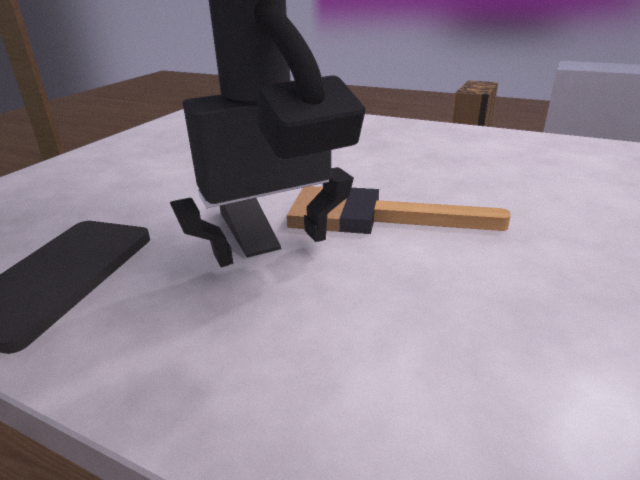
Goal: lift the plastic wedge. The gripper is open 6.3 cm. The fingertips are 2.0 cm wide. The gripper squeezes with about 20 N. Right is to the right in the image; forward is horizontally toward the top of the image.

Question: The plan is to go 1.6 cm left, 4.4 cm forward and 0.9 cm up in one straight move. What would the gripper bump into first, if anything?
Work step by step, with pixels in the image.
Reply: Path of the gripper's tip: (271, 246) to (254, 209)
Height above the table: 1.2 cm to 2.2 cm
Nothing is in the way.
Answer: Nothing
